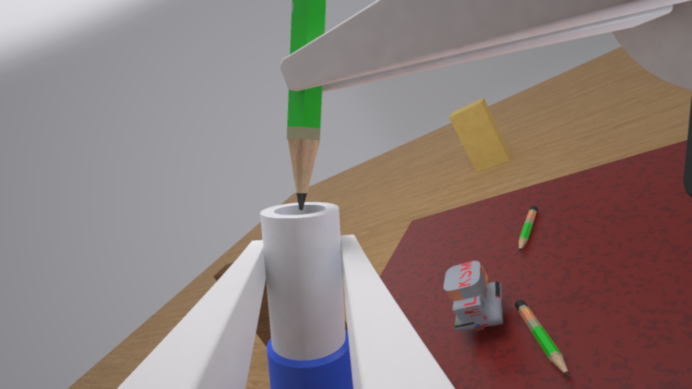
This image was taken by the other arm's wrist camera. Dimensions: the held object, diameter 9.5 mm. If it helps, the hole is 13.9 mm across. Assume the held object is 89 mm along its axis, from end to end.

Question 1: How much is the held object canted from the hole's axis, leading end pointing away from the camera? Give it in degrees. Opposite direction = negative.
-5
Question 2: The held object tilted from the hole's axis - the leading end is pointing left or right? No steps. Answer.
left
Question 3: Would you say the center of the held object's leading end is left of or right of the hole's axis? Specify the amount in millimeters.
0 mm
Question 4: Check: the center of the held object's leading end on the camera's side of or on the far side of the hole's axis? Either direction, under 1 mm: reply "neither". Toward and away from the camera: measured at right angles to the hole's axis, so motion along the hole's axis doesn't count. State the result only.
camera's side
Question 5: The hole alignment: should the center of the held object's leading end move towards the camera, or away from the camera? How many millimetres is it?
away, 4 mm
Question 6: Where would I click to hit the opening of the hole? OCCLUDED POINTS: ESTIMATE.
(299, 209)
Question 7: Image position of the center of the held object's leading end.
(301, 210)
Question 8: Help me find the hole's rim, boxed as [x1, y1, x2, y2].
[273, 204, 325, 215]
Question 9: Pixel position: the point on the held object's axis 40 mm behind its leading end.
(307, 50)
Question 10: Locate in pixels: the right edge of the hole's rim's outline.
(325, 207)
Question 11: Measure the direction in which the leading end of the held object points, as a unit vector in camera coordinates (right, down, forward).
[-0.05, 1.00, 0.08]
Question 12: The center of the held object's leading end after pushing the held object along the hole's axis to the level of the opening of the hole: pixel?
(301, 212)
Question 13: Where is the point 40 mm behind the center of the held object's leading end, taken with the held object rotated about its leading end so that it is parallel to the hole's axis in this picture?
(289, 45)
